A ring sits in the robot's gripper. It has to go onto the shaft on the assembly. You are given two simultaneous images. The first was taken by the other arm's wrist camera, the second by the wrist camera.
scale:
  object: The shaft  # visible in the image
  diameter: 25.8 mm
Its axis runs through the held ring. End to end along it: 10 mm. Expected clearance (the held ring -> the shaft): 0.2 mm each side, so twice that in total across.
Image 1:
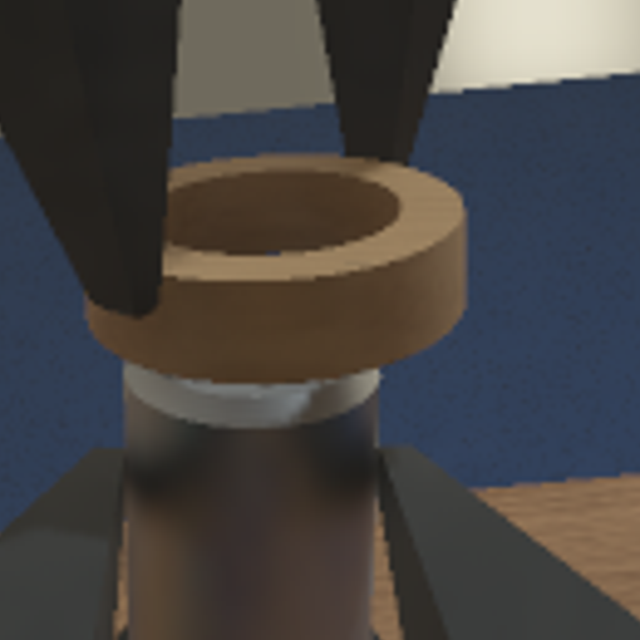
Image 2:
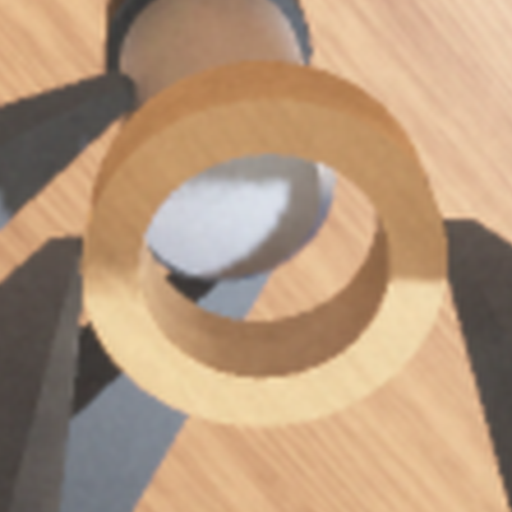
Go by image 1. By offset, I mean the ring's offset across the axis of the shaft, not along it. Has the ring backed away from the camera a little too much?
Yes
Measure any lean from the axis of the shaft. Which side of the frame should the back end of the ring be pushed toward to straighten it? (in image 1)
Right
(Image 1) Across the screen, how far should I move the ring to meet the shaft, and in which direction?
2.3 mm to the left
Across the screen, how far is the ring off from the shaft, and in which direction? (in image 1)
2.3 mm to the right
